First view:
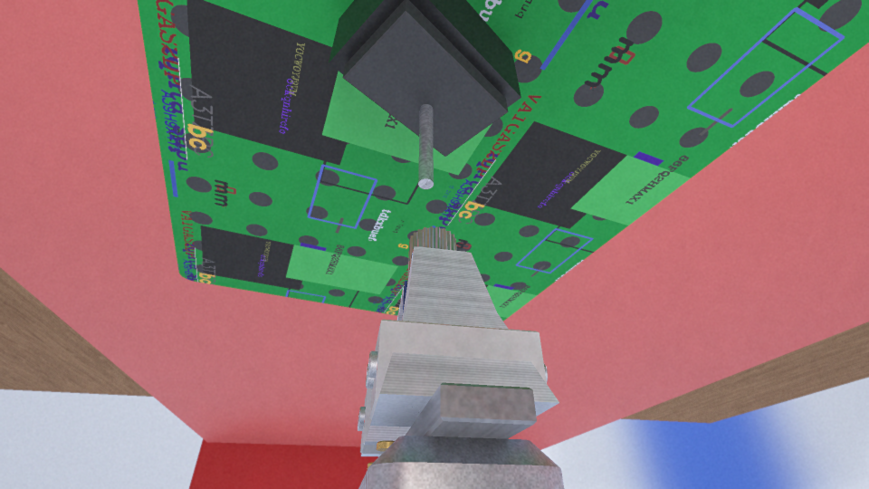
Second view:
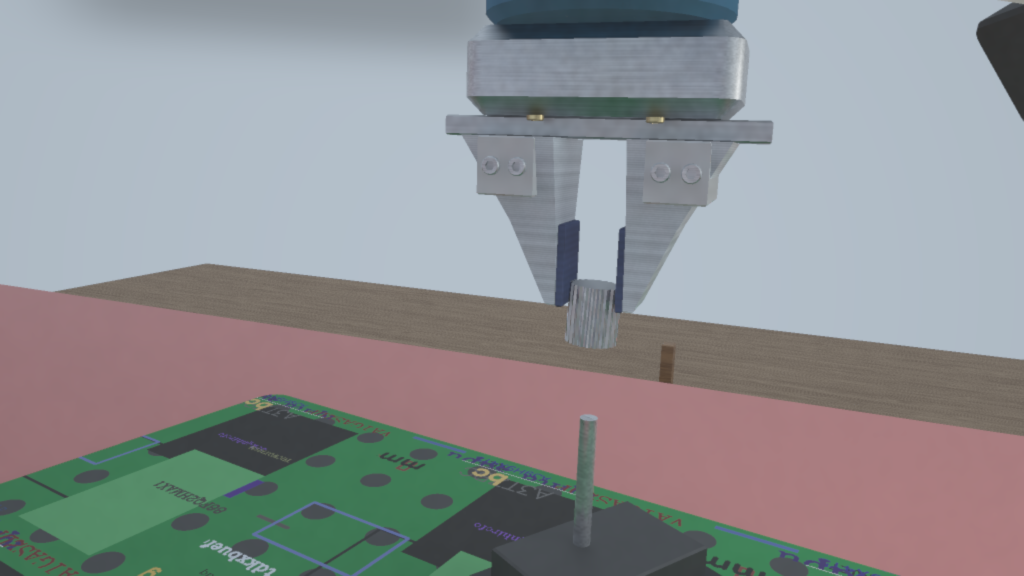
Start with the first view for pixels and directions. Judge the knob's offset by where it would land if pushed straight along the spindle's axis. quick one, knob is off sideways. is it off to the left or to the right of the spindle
to the right

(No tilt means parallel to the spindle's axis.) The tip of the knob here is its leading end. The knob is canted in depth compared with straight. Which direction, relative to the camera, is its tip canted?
Away from the camera

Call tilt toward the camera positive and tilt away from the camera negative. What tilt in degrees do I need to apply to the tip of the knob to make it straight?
+3°

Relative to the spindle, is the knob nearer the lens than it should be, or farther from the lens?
Farther

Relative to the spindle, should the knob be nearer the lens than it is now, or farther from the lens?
Nearer

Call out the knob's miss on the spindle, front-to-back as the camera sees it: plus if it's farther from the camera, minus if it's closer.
+0.8 mm
